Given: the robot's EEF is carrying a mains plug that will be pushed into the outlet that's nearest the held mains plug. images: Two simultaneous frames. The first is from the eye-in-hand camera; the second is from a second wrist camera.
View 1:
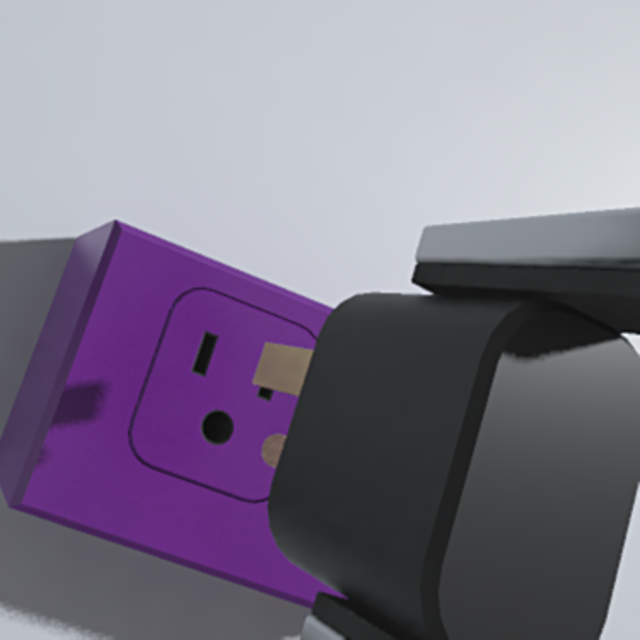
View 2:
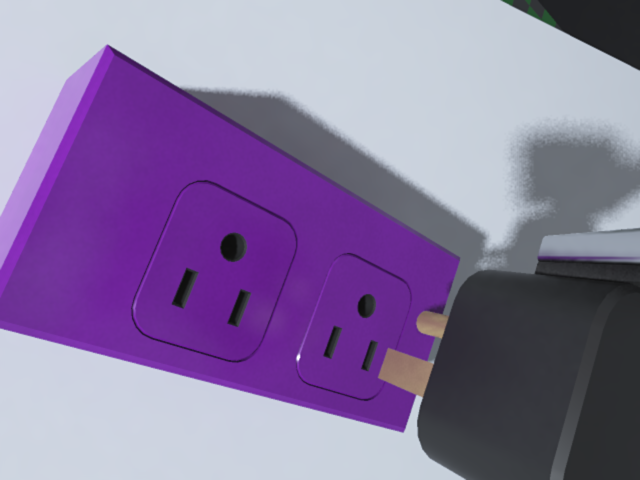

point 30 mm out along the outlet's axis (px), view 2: (456, 361)
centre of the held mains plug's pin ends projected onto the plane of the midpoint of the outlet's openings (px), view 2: (354, 328)
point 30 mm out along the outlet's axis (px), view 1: (311, 419)
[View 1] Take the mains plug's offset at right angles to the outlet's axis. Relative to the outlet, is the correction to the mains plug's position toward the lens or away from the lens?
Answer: Toward the lens
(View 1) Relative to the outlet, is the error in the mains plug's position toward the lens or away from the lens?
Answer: Away from the lens
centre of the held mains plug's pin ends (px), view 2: (415, 348)
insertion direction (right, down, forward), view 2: [-0.58, -0.08, 0.81]
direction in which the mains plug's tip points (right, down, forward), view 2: [-0.49, -0.03, 0.87]
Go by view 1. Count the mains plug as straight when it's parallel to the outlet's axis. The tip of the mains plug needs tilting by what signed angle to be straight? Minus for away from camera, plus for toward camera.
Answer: -7°
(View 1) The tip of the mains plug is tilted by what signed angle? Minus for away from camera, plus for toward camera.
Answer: +7°
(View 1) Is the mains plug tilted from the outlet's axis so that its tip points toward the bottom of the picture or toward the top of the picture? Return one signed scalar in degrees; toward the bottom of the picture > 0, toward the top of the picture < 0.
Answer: 0
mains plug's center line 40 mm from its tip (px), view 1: (508, 480)
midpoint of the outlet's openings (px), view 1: (228, 394)
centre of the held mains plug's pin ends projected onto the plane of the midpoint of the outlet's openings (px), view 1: (235, 395)
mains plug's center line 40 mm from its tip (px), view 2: (592, 405)
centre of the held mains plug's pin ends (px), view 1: (286, 411)
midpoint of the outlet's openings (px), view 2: (358, 328)
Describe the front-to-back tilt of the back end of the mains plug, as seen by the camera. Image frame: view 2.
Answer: Leaning toward the camera
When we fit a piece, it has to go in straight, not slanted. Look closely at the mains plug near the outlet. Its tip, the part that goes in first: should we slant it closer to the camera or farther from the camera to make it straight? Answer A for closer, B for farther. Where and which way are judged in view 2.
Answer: A
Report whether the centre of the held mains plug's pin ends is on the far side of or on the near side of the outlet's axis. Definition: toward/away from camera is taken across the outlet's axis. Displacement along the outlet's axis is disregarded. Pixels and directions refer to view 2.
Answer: near side
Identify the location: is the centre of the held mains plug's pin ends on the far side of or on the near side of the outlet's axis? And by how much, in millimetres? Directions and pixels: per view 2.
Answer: near side, 1.2 mm
